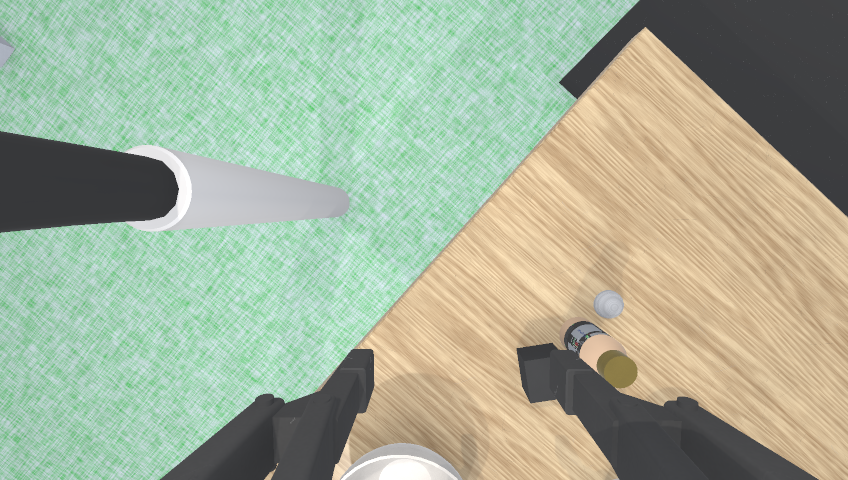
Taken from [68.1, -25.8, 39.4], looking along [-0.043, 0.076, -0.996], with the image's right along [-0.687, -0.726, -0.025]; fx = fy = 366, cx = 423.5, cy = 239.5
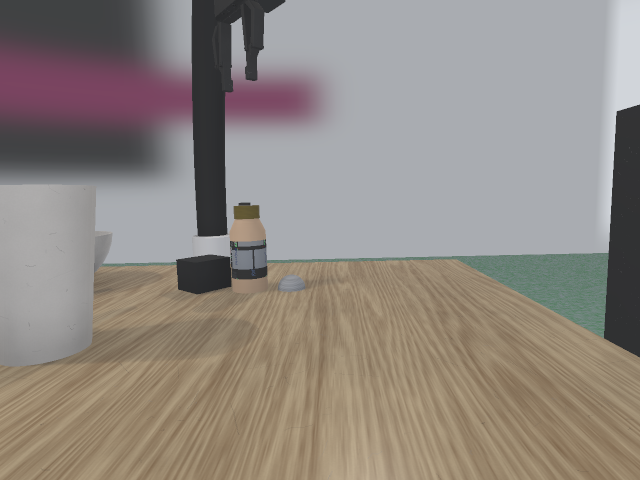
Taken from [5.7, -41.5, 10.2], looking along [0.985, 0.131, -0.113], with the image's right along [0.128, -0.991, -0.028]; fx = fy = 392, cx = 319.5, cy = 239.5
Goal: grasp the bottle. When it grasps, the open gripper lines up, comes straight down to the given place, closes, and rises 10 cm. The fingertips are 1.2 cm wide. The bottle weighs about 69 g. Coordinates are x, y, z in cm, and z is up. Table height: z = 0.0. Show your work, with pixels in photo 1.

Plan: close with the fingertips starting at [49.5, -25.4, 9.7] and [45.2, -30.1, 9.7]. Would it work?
Open fingertips: [582, 375] and [661, 375]
Their height above the table: 9.7 cm
Way in: clear.
Between the pads: nothing. They close 0.4 cm short of it.
Answer: No.
